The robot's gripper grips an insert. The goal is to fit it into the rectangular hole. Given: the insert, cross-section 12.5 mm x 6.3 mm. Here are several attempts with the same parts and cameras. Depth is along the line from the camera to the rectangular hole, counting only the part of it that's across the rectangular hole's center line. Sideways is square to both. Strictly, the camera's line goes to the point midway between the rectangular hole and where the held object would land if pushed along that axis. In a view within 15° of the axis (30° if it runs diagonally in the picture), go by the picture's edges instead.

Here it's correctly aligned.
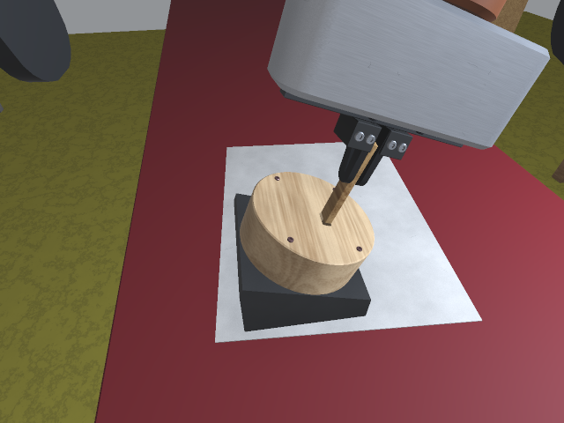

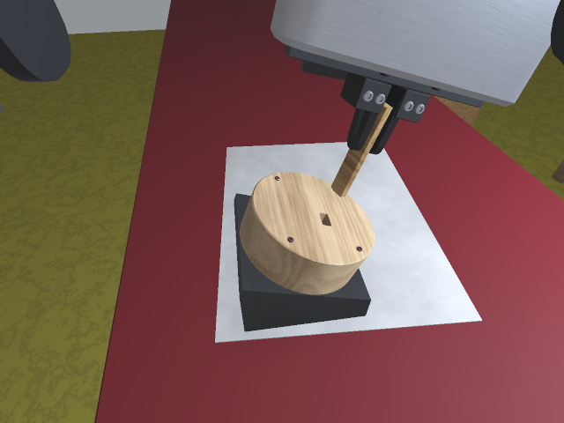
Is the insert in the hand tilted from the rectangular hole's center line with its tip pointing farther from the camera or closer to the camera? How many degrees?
farther, 2°

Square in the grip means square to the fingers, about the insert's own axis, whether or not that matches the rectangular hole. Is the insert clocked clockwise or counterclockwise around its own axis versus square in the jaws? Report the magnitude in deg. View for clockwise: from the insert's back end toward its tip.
counterclockwise, 24°

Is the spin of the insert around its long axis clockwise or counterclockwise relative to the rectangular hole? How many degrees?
counterclockwise, 24°
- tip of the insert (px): (338, 191)
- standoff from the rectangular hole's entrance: 26 mm

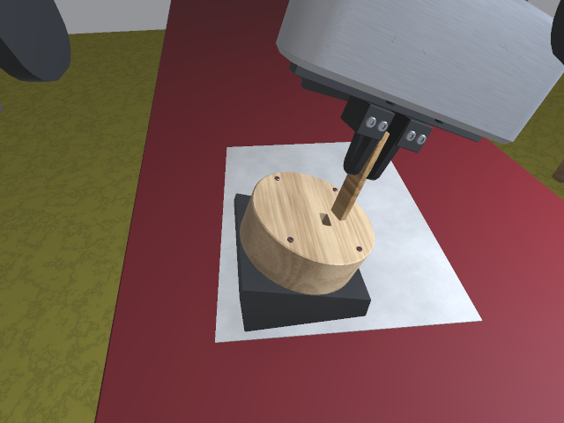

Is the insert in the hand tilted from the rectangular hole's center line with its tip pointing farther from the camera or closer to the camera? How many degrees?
farther, 3°

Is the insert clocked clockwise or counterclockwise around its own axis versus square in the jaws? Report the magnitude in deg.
counterclockwise, 20°

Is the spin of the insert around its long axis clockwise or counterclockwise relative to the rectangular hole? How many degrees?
counterclockwise, 20°
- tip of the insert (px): (338, 214)
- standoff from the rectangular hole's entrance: 16 mm

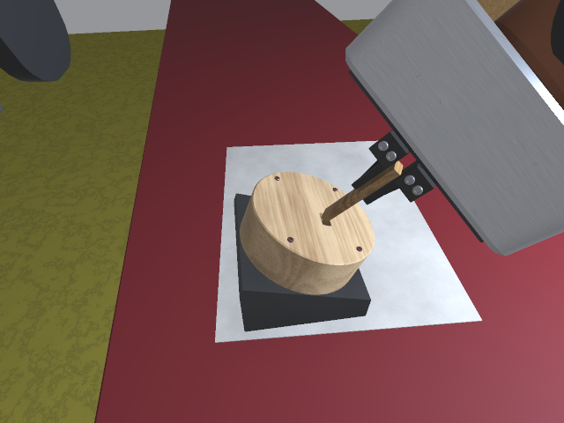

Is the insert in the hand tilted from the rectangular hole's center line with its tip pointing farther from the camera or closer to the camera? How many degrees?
farther, 7°

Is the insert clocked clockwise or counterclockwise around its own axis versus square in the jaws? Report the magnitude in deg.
counterclockwise, 15°

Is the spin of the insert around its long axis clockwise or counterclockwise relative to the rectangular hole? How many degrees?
clockwise, 29°
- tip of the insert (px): (326, 215)
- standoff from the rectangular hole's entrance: 2 mm

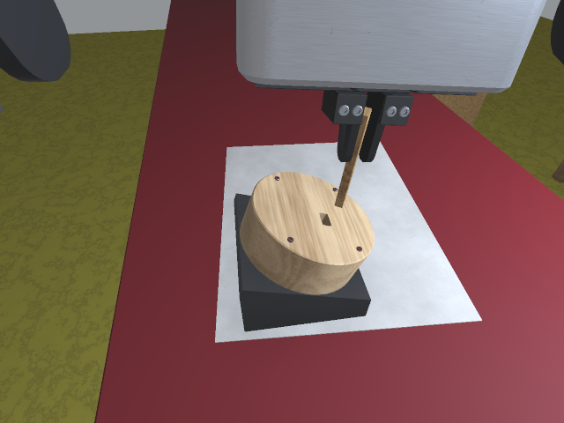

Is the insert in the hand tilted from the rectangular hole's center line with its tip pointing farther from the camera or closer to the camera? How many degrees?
farther, 8°

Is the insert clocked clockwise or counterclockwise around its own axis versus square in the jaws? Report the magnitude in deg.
clockwise, 28°

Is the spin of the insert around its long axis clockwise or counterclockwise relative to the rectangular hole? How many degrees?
clockwise, 28°
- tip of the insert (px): (340, 201)
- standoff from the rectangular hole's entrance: 23 mm

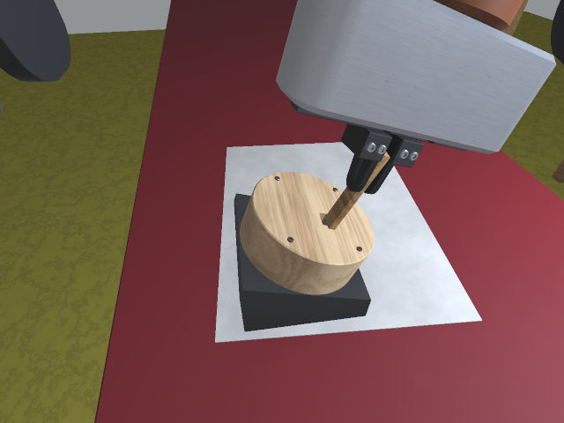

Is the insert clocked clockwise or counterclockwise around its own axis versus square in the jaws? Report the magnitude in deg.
clockwise, 3°

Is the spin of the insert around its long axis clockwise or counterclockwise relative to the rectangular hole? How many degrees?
counterclockwise, 2°
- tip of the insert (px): (329, 223)
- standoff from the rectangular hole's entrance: 1 mm

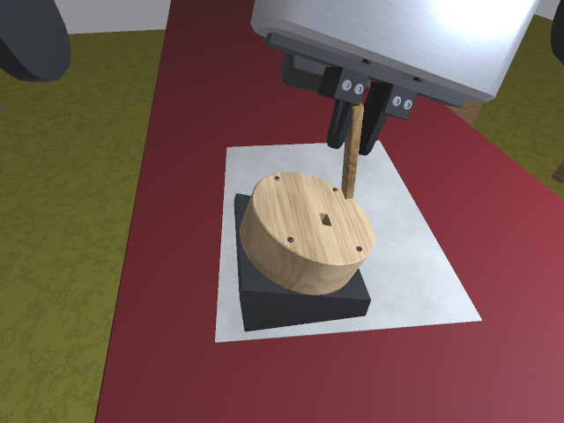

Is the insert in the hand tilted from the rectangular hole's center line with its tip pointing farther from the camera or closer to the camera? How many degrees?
farther, 15°

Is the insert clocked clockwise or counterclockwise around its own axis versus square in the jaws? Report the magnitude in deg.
0°

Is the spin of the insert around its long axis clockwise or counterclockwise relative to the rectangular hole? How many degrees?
0°
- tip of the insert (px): (347, 193)
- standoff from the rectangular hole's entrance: 29 mm
